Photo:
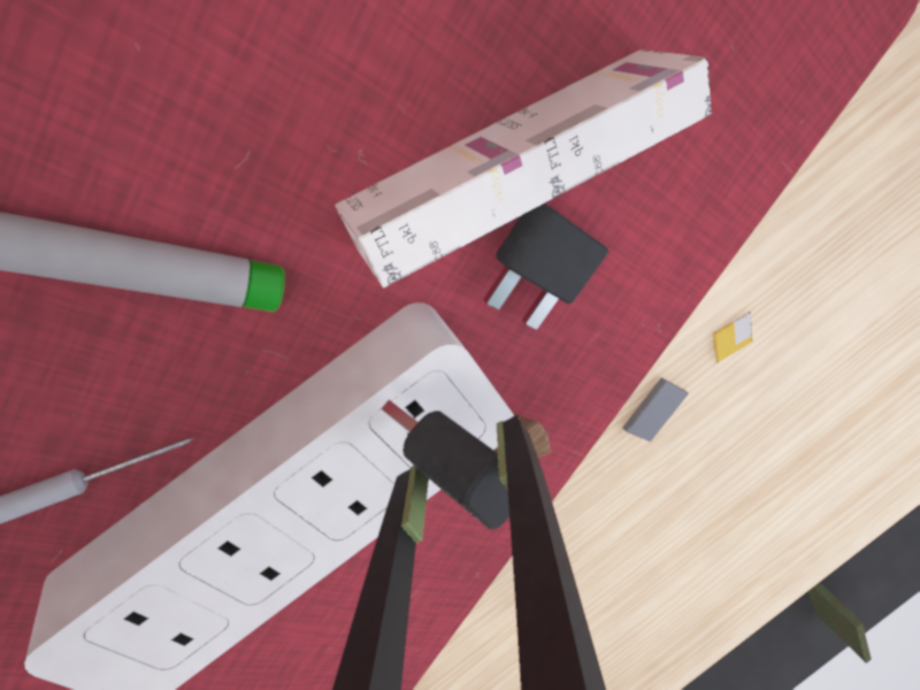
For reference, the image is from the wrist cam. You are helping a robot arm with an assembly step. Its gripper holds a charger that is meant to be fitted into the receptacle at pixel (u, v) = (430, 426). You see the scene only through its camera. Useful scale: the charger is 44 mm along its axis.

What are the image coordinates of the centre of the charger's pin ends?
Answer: (400, 420)
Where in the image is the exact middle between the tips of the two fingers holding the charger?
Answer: (461, 451)
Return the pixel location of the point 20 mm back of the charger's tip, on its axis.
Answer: (442, 453)
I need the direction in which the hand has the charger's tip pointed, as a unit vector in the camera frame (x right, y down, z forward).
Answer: [-0.72, -0.46, 0.53]
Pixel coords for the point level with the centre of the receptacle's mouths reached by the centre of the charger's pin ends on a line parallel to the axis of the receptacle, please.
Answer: (391, 402)
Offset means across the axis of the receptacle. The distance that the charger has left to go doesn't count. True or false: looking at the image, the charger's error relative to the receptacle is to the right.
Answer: False
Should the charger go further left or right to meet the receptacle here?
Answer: right
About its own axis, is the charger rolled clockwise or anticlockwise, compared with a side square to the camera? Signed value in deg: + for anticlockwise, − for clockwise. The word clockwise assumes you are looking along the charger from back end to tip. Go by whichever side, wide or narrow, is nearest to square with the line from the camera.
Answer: -4
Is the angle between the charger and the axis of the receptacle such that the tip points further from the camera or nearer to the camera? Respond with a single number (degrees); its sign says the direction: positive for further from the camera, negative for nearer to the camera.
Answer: -16
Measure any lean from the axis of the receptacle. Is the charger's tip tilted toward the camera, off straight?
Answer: Yes.
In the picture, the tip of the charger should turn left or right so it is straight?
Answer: right
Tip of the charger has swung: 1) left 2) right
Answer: 1
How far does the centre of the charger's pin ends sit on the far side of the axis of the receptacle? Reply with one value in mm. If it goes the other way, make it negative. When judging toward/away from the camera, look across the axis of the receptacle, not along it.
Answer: -18.8
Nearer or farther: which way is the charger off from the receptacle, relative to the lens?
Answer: Nearer
